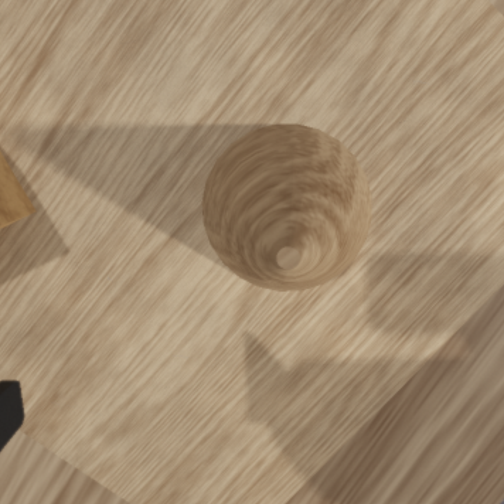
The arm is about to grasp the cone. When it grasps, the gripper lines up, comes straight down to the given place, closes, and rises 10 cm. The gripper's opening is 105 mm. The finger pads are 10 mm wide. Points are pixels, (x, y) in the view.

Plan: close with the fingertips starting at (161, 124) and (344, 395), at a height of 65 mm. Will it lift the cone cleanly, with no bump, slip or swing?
No
